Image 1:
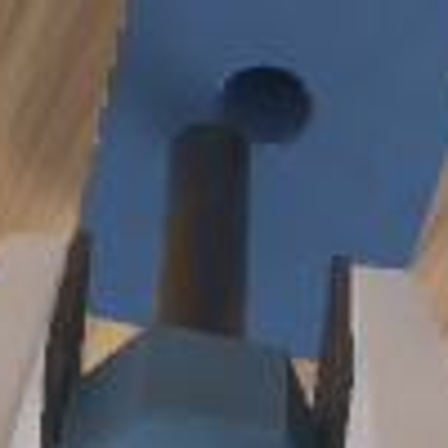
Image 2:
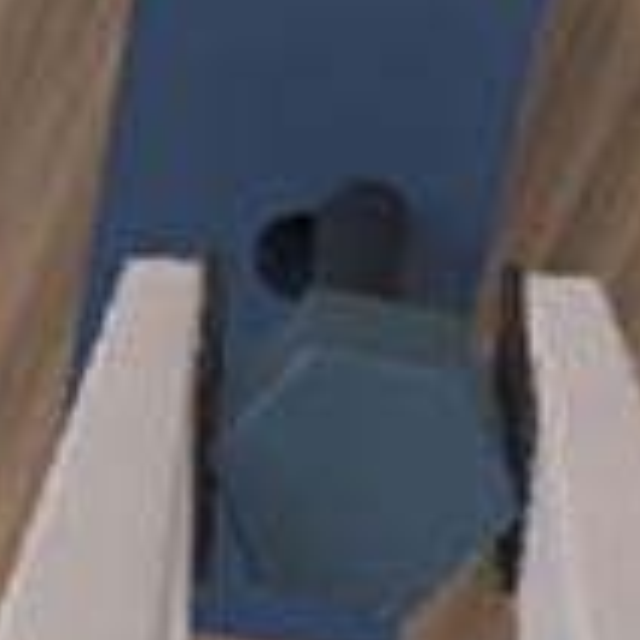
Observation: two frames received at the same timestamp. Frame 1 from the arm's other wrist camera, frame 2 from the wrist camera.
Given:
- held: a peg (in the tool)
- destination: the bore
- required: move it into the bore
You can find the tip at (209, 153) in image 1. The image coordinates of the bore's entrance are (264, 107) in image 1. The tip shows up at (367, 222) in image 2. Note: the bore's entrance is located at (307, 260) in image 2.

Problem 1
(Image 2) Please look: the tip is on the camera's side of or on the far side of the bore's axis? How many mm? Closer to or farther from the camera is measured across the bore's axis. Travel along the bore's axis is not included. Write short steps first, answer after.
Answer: Image 2: tip at (367, 222), bore at (307, 260)
Image 1: tip at (209, 153), bore at (264, 107)
Let g be the gap along the axis, d the offset away from image 2's camera, and s the offset to the right in image 2
s ≈ 3.9 mm
In image 2 it looks -2.5 mm out along the axis: 0.42 g + 0.91 d - 0.03 s = -2.5
In image 1 it looks 3.7 mm out along the axis: 0.54 g - 0.84 d + 0.02 s = 3.7
Solving: g = 1.5 mm, d = -3.3 mm
Final answer: 3.3 mm to the camera's side
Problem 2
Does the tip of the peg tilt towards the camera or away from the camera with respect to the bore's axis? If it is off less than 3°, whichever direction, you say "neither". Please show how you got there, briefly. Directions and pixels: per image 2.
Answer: Tip at (367, 222)
30 mm back along its center line: (363, 431)
If it were straight, that would be at (375, 445)
The difference has a component of 14.2 px towards the camera
At about 16.27 px/mm, that's 14.2 / 16.27 = 0.9 mm
Its tail end leans asin(0.9 / 30) = 2° that way, so its tip points away from the camera
Final answer: neither
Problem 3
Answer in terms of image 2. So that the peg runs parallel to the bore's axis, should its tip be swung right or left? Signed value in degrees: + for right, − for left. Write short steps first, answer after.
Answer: Tip at (367, 222)
30 mm back along its center line: (363, 431)
If it were straight, that would be at (375, 445)
The difference has a component of 12.5 px left
At about 18.55 px/mm, that's 12.5 / 18.55 = 0.7 mm
Its tail end leans asin(0.7 / 30) = 1° that way, so its tip points right
Final answer: -1
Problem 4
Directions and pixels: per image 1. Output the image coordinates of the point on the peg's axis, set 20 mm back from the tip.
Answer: (198, 328)
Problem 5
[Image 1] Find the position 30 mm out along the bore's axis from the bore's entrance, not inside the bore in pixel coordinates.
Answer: (247, 368)
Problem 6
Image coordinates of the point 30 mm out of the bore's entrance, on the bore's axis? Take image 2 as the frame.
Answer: (305, 486)
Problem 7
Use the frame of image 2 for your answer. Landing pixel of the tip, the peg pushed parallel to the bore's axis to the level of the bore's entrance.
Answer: (366, 213)
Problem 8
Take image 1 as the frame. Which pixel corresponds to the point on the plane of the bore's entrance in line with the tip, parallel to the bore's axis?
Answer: (211, 142)
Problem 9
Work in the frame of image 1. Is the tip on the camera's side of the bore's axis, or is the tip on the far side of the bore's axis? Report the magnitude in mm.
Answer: 3.5 mm to the far side
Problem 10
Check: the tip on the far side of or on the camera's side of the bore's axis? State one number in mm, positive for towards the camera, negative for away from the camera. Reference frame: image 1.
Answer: -3.5
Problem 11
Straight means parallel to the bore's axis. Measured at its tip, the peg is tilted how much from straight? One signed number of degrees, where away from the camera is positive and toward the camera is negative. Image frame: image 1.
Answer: -2°
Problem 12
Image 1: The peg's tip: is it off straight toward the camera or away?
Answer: Toward, by 2°.
